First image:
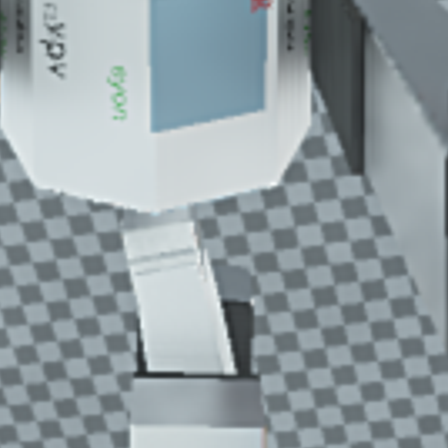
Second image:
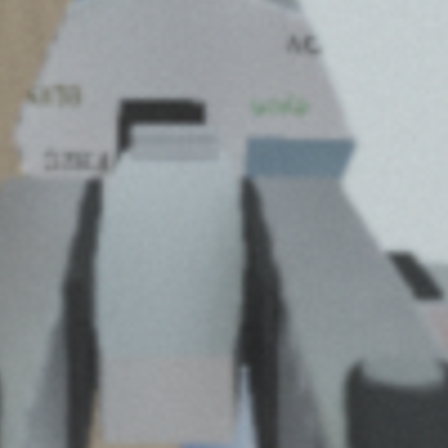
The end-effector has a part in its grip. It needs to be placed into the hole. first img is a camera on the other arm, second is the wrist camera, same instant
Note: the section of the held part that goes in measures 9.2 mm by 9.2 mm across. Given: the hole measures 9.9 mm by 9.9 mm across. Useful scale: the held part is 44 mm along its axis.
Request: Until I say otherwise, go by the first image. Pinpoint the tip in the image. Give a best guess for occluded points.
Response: (156, 205)
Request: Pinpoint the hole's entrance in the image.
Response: (158, 119)
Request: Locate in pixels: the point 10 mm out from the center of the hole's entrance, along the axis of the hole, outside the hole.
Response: (159, 192)
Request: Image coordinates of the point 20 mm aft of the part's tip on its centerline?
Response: (188, 347)
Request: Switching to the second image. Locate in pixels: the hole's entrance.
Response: (161, 143)
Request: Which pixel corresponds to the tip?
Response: (175, 162)
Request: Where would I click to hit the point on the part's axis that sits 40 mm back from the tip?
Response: (167, 372)
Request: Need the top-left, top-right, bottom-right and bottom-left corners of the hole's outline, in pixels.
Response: (119, 99), (205, 101), (203, 187), (117, 185)
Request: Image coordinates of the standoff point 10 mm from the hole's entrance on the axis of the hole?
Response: (158, 163)
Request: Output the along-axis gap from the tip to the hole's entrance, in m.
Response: 0.011 m
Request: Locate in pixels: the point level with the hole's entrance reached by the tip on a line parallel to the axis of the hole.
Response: (177, 140)
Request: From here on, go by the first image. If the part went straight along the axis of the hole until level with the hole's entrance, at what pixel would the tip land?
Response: (156, 126)
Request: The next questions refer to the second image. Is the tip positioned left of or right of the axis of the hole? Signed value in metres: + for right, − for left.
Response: +0.002
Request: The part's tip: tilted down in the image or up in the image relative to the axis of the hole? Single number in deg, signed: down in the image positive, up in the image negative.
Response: -12
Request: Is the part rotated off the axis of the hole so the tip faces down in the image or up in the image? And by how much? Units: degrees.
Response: Up, 12°
